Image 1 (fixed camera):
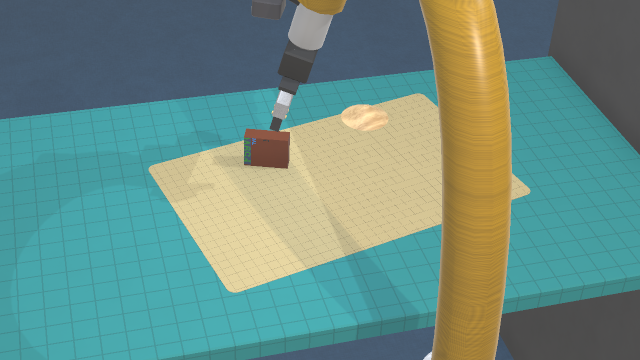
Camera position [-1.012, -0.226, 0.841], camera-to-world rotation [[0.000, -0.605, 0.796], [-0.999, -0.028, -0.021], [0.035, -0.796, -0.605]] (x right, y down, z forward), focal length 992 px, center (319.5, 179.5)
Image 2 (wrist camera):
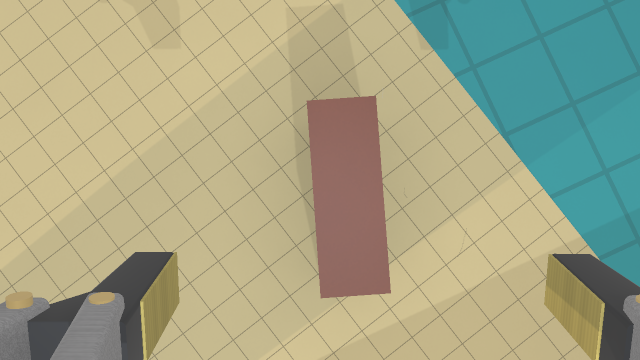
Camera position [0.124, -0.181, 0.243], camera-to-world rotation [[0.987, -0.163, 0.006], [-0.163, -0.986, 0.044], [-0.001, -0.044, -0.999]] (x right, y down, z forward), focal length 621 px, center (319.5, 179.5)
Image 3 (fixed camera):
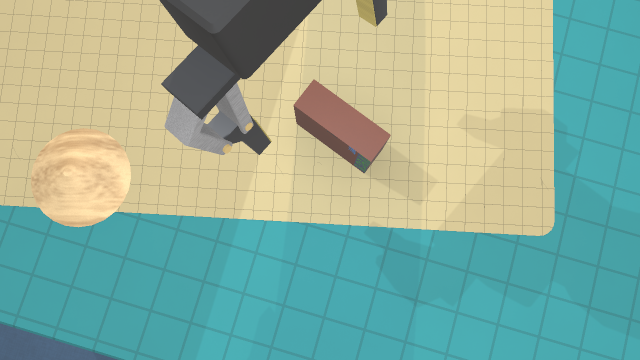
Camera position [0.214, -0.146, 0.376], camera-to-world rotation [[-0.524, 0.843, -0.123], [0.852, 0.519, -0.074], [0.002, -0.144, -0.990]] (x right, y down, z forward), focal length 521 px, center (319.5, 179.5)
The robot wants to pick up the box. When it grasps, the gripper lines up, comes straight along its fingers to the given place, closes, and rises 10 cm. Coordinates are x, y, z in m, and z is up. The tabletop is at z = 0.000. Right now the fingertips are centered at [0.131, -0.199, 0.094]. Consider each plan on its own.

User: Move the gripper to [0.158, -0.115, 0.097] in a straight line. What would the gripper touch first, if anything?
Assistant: Nothing

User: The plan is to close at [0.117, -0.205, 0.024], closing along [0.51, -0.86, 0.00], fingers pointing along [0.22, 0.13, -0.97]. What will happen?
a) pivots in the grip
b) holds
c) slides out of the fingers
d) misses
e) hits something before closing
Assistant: c

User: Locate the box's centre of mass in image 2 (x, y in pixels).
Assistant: [345, 197]

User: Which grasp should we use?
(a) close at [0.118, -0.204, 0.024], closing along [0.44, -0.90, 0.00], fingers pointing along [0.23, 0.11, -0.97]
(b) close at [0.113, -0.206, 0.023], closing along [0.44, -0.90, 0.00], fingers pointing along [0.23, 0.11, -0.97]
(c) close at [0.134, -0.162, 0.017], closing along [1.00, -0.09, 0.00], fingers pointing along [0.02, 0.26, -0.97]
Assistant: (c)

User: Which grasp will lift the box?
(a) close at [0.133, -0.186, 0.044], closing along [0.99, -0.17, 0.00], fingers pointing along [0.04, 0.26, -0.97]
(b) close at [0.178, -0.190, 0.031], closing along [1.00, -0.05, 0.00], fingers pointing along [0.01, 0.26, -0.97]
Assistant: (a)

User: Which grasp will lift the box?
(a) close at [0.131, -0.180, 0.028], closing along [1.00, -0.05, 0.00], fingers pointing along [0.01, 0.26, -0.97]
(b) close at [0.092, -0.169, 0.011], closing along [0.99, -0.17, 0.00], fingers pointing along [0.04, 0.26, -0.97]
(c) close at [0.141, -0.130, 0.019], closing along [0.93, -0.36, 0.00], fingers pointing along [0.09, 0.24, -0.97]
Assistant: (a)
